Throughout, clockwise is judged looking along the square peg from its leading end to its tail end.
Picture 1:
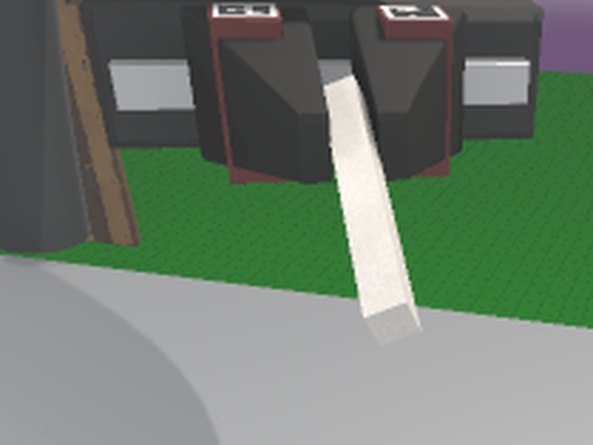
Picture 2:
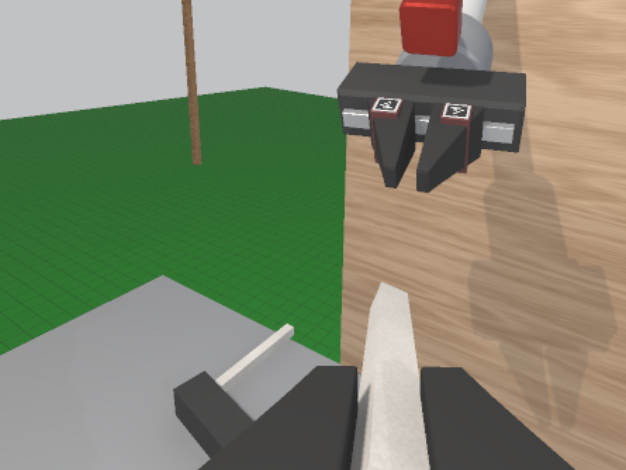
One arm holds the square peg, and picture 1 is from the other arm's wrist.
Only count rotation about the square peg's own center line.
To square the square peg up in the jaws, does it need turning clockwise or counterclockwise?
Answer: Clockwise
